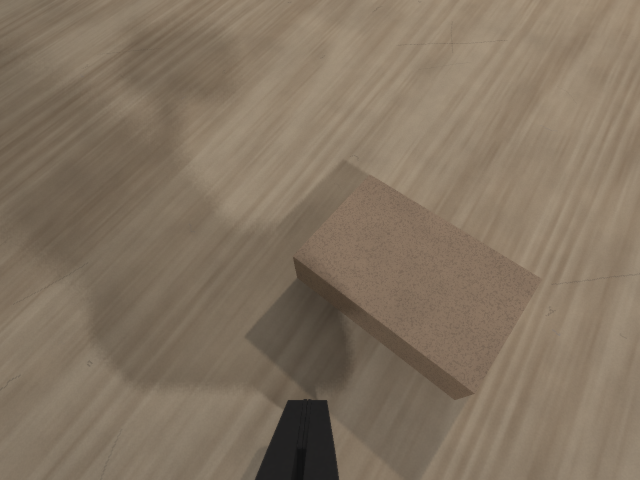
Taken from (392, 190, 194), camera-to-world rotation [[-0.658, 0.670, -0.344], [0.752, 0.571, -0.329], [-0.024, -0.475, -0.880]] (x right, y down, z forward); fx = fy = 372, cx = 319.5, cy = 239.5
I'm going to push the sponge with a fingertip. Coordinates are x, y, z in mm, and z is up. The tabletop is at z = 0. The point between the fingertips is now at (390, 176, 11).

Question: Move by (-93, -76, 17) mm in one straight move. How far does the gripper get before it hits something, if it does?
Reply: About 51 mm
